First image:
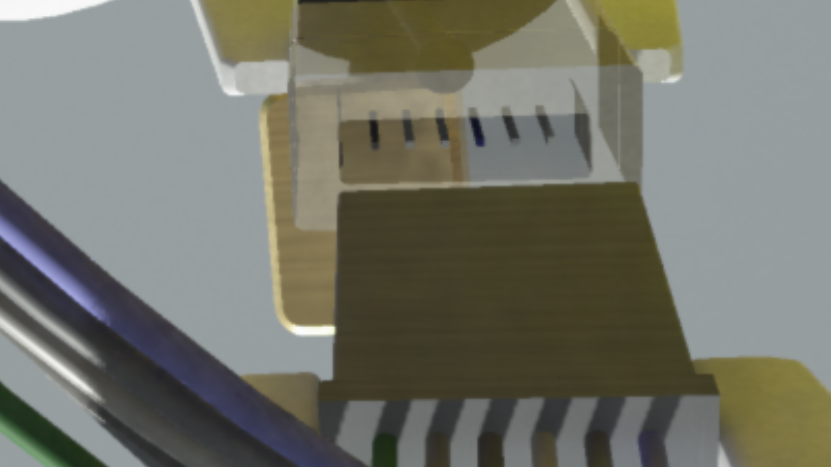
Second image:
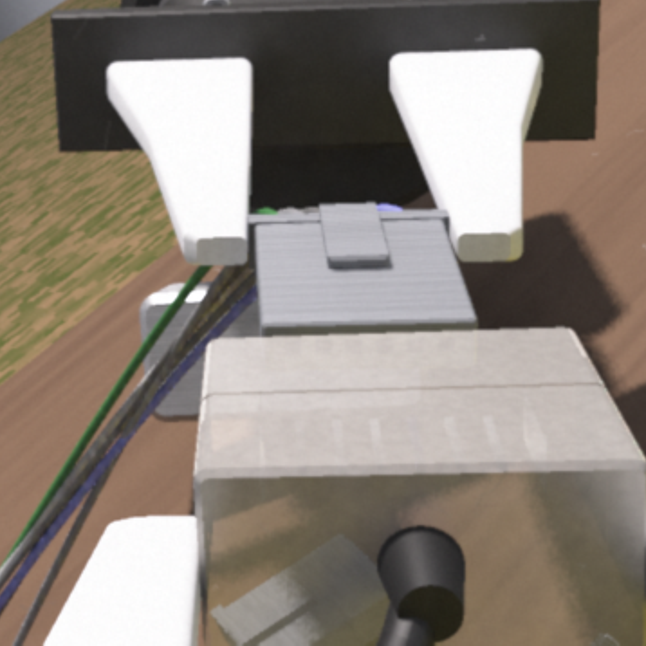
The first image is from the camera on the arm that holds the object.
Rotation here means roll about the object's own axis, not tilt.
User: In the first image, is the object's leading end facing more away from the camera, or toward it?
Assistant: away
